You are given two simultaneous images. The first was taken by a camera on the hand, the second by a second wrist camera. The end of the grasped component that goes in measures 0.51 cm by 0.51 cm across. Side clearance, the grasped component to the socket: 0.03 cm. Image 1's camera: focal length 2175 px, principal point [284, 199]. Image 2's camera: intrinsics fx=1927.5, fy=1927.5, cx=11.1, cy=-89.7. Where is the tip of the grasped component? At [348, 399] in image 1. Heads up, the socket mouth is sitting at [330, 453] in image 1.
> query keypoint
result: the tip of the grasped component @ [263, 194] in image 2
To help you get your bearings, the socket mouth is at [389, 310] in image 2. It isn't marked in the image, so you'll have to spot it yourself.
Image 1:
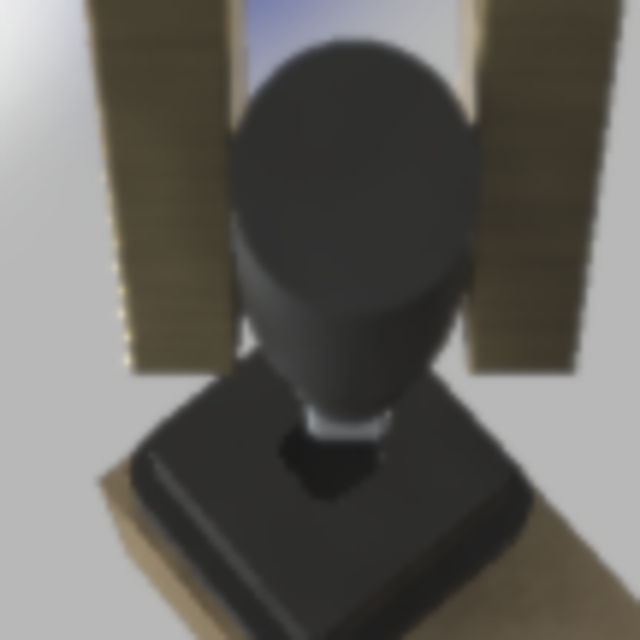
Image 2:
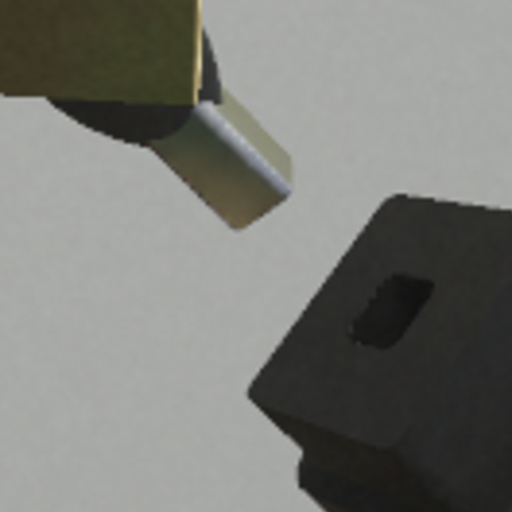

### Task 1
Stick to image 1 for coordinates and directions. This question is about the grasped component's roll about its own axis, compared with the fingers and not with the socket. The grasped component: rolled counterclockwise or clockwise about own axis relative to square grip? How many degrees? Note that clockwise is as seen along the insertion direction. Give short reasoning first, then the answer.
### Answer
Across its tip, its midline runs from [307, 398] to [388, 399]
Square in the fingers, that would run from [307, 398] to [388, 399]
So it's rolled about 0°
Answer: 0°
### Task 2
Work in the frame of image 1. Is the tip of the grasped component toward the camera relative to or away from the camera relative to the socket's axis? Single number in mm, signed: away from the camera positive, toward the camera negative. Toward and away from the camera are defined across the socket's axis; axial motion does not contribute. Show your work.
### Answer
Image 1: tip at [348, 399], socket at [330, 453]
Image 2: tip at [263, 194], socket at [389, 310]
Let g be the gap along the axis, d the offset away from image 1's camera, and s the offset to the right in image 1
s ≈ 1.1 mm
In image 1 it looks 3.4 mm out along the axis: 0.26 g + 0.97 d - 0.01 s = 3.4
In image 2 it looks 10.7 mm out along the axis: 0.86 g - 0.2 d - 0.46 s = 10.7
Solving: g = 13.0 mm, d = 0.0 mm
Answer: 0.0
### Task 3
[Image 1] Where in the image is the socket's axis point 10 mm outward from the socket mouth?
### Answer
[330, 412]
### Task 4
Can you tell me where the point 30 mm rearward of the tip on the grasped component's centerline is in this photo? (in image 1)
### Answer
[353, 229]
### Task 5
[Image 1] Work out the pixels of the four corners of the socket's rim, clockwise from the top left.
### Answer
[271, 448], [334, 396], [389, 458], [324, 510]
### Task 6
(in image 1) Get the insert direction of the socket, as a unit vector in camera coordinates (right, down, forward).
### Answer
[0.02, 0.37, 0.93]
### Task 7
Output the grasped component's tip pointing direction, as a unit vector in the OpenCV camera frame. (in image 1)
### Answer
[0.02, 0.37, 0.93]
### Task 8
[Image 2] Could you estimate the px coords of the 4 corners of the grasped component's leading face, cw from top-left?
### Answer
[233, 192], [293, 150], [295, 195], [232, 238]
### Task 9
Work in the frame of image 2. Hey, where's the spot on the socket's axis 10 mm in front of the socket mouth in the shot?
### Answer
[292, 214]
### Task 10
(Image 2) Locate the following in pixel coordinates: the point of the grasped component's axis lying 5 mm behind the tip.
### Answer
[212, 143]
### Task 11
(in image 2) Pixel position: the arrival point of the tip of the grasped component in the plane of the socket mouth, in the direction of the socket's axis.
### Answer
[391, 321]
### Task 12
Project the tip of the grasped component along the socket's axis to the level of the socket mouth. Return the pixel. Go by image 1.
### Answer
[346, 453]
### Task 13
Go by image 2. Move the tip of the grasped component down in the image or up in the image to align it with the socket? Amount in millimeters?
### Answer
up, 0.4 mm
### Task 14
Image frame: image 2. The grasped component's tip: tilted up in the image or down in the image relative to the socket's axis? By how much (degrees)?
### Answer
0°
